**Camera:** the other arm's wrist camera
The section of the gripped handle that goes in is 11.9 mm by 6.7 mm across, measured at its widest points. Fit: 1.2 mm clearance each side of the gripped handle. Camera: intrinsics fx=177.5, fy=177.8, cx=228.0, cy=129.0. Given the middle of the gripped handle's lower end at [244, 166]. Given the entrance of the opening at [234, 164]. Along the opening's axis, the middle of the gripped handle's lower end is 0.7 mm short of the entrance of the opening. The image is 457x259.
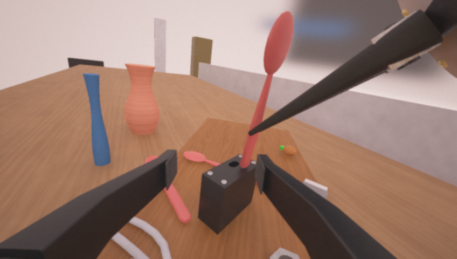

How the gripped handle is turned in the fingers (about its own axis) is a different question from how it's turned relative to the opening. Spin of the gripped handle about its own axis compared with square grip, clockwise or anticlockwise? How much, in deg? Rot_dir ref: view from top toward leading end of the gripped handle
Unclear from this view: somewhere between 28° clockwise and 13° anticlockwise. I'd look again from closer, or from another side.
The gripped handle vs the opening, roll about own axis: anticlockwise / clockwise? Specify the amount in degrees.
Hard to tell from this view: somewhere between 33° clockwise and 8° anticlockwise. I'd look again from closer, or from another side.
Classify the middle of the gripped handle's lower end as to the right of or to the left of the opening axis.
right
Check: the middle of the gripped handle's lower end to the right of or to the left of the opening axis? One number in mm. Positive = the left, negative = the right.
-11.1
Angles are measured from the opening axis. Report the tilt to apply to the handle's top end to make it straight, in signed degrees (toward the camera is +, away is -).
-11°
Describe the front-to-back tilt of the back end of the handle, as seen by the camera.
Leaning toward the camera
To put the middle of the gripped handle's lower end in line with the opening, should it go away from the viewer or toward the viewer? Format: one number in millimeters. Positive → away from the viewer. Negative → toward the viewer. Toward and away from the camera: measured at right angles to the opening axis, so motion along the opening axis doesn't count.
2.1
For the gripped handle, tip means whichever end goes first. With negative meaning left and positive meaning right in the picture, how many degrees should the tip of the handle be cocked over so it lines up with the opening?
4°
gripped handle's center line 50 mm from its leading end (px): [255, 127]
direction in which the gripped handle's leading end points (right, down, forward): [-0.16, 0.83, 0.53]
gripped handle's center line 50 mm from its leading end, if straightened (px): [252, 122]
